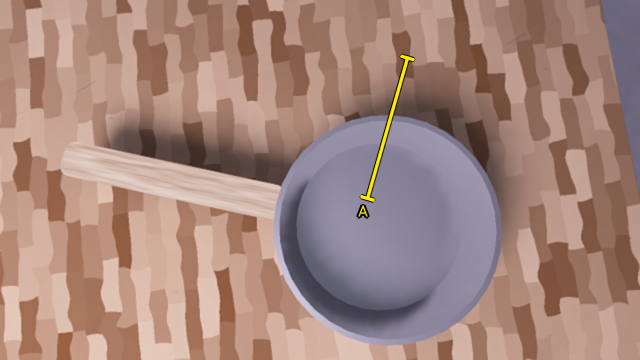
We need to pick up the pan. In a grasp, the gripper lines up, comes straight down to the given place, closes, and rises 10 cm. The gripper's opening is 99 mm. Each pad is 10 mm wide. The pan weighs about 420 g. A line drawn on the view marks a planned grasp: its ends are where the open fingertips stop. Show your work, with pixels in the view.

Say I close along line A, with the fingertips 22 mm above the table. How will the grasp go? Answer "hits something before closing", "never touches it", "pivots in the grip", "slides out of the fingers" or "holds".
Open fingertips: (367, 198) and (407, 57)
Way in: clear.
The fingers overlap it by 14 mm from their tips.
Width at the pads: 9 mm
Once gripped, the pads press on it about 15° from head-on.
Weight: about 420 g
Center of mass: (362, 221), 65 mm horizontally from the middle of where it's gripped
That's more twist than the pads can resist.
Answer: pivots in the grip
